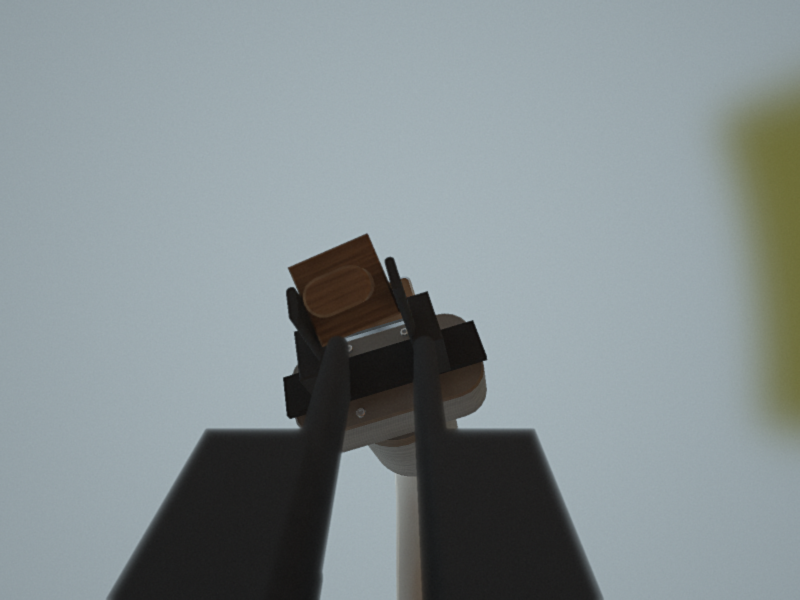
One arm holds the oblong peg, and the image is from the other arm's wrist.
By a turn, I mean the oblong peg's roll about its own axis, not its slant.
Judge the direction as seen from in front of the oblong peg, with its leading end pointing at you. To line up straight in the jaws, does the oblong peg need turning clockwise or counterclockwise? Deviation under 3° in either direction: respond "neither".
clockwise
